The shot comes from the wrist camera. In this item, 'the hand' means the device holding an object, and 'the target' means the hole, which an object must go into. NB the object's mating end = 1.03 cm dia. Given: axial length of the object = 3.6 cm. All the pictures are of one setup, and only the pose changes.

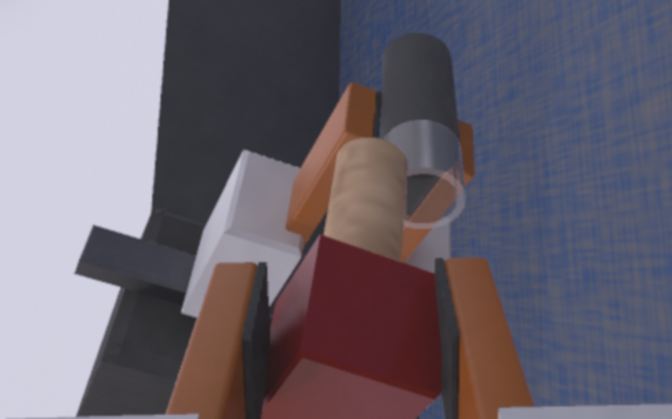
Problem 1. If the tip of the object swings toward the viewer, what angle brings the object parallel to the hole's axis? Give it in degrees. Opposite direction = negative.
-4

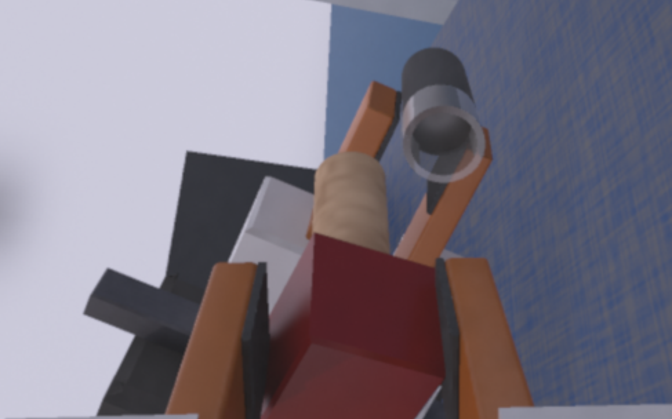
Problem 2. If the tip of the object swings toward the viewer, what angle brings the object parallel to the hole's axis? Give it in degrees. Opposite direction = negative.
-17
